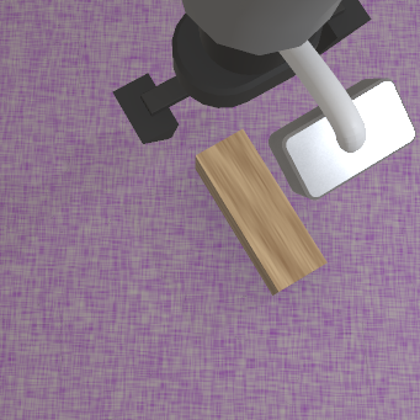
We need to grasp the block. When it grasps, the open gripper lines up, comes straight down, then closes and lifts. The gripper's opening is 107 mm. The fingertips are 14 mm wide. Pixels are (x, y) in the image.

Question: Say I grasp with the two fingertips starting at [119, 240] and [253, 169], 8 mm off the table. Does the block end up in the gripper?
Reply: No.
